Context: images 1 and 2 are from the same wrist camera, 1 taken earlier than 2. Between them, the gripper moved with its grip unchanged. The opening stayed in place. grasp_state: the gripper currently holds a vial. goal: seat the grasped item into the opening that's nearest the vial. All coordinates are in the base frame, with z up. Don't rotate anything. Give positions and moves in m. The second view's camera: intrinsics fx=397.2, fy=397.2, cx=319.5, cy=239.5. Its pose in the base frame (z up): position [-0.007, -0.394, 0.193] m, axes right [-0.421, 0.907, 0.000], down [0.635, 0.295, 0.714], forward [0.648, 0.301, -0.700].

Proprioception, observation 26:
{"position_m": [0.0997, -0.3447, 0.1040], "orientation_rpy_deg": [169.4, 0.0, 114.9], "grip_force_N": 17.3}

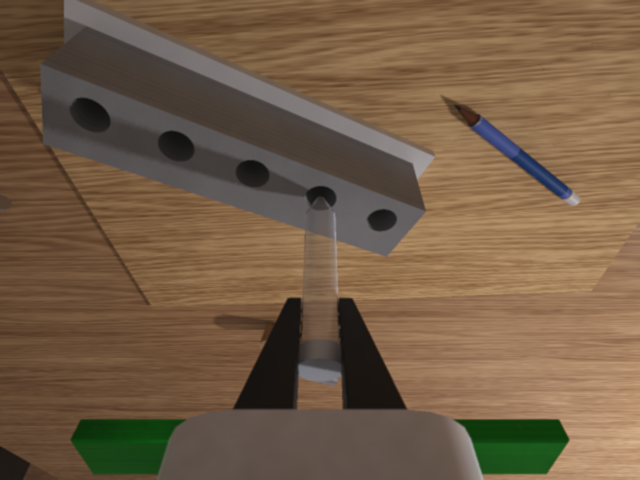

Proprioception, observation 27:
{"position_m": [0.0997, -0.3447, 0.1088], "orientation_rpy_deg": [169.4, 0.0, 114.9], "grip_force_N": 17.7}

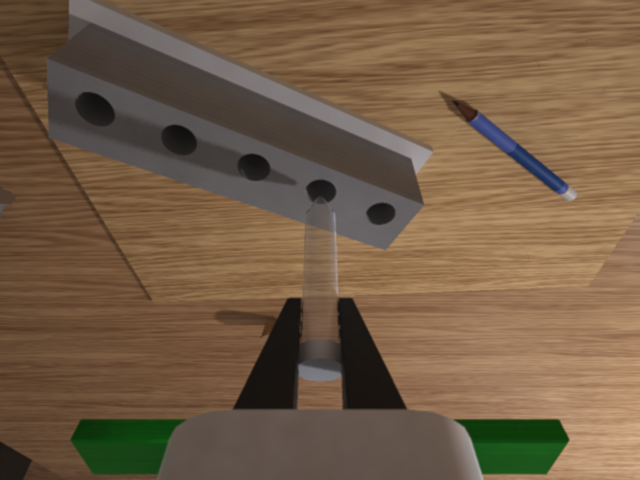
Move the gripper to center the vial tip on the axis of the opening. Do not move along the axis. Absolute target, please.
[0.1002, -0.3443, 0.1088]
